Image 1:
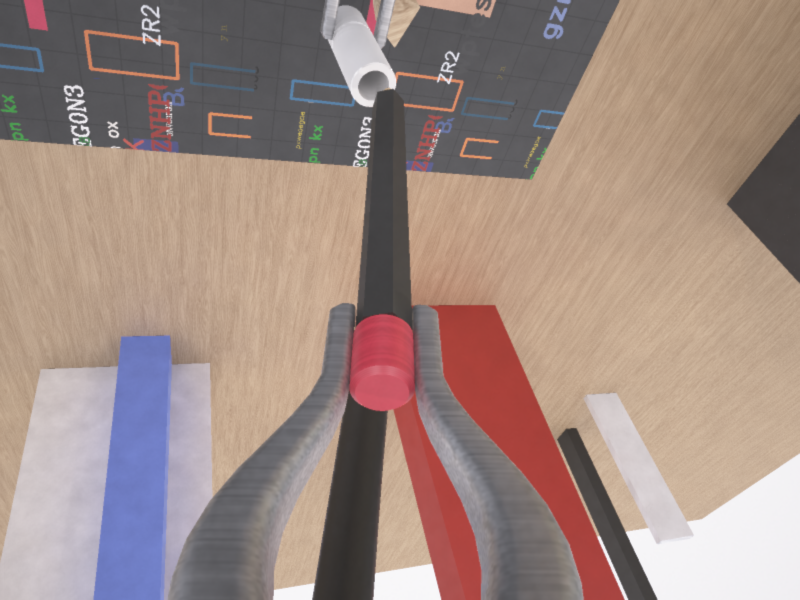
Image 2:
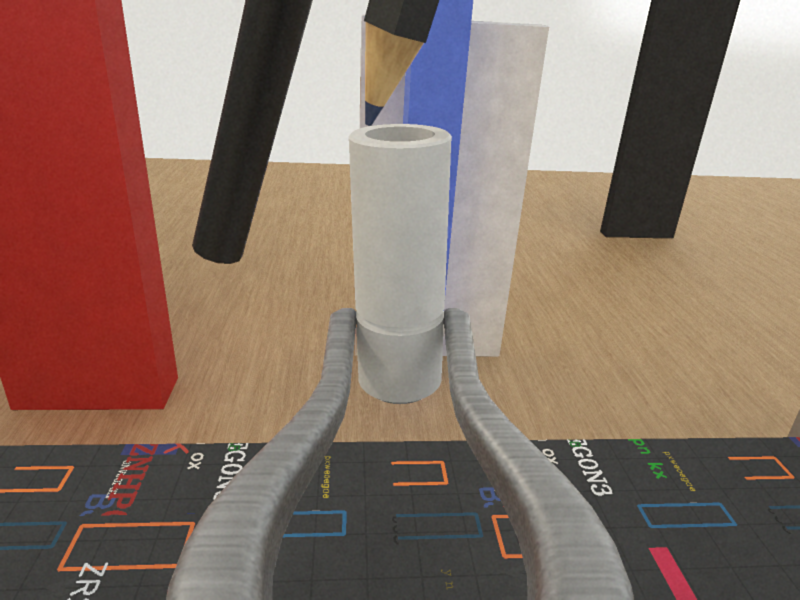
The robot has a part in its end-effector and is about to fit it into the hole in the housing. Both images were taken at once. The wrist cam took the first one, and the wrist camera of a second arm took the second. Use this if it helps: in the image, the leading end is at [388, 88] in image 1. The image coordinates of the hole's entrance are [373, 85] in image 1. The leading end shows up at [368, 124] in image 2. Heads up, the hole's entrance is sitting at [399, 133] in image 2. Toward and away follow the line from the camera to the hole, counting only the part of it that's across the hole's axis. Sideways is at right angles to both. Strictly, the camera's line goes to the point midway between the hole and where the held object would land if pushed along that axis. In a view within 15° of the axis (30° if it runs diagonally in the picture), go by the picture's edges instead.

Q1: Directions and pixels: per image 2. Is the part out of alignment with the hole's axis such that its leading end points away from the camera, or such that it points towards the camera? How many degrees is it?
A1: away, 6 degrees
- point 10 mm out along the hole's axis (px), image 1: [380, 100]
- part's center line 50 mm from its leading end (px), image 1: [387, 148]
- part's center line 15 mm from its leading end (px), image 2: [396, 26]
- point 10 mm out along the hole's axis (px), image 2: [399, 67]
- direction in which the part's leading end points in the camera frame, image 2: [-0.31, 0.80, 0.52]
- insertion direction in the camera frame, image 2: [0.00, 0.88, 0.47]
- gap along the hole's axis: 1.5 mm
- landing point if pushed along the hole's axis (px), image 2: [368, 134]
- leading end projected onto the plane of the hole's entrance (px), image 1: [387, 86]

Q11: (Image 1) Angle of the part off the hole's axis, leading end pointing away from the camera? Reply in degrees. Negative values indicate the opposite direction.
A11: 16

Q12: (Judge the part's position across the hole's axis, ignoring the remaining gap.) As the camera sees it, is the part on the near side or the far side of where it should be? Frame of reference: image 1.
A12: the far side

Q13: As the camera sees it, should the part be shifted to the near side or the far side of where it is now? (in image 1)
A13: the near side
